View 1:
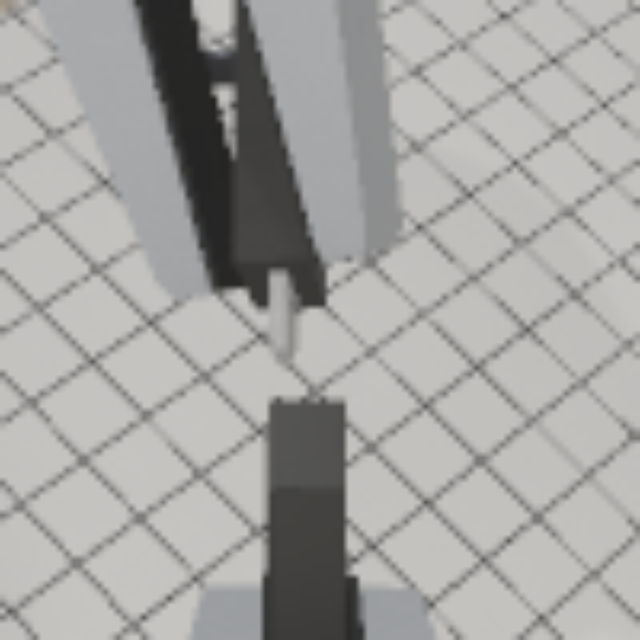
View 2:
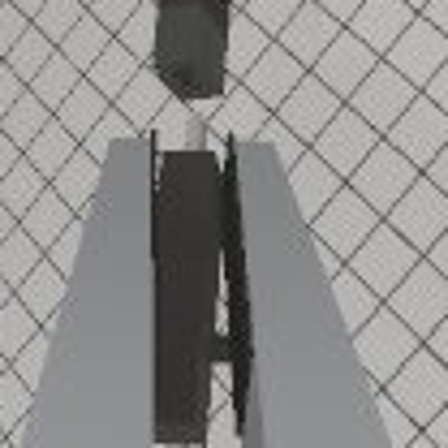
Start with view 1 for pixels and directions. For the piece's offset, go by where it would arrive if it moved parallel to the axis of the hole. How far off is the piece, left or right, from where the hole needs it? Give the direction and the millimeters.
1.8 mm left
